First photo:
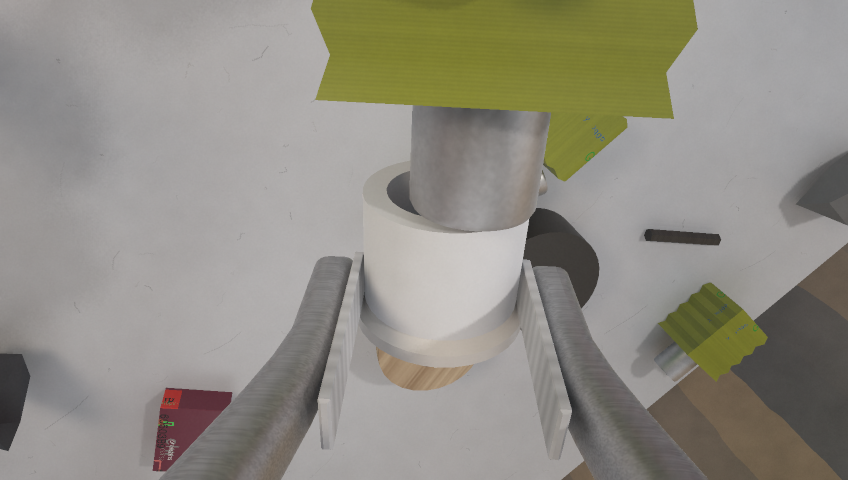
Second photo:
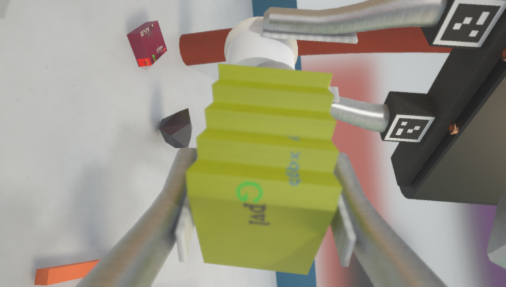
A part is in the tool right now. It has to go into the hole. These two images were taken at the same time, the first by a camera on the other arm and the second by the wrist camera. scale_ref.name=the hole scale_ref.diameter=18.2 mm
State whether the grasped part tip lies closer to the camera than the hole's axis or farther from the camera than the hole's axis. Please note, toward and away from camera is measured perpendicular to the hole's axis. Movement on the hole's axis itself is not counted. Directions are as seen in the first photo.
Closer

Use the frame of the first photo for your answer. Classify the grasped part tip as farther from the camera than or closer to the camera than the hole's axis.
Closer
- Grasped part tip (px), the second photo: (273, 82)
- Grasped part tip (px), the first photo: (471, 204)
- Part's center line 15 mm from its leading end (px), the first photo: (482, 97)

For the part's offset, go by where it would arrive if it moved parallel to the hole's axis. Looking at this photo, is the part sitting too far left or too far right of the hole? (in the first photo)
It's sitting too far right.

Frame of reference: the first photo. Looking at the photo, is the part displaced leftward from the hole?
No
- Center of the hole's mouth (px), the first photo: (447, 191)
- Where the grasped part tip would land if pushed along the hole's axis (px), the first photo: (471, 207)
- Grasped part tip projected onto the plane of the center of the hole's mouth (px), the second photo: (273, 81)
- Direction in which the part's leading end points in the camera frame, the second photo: [0.10, -0.76, 0.65]
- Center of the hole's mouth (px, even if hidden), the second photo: (258, 88)
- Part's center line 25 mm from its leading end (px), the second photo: (268, 137)

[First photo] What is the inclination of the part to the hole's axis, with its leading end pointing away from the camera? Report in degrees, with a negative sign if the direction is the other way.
-3

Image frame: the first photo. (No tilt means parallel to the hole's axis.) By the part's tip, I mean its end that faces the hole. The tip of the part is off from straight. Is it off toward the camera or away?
toward
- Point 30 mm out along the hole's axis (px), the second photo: (253, 156)
